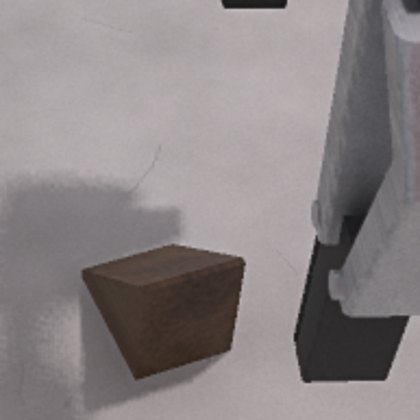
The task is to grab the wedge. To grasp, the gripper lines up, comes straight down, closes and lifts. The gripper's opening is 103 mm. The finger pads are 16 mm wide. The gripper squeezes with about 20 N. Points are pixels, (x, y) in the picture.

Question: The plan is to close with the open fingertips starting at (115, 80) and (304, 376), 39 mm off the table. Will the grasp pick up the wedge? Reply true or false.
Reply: false
